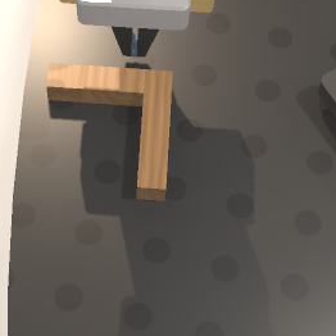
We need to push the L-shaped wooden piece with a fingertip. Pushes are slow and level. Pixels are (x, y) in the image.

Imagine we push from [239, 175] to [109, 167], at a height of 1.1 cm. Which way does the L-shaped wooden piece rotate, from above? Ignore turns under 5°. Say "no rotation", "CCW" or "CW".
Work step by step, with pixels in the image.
In the image, it goes mostly left.
The center of mass is at [129, 112].
The push's line passes below the center of mass.
Pushing left, below the center of mass, turns it clockwise.
Answer: CW
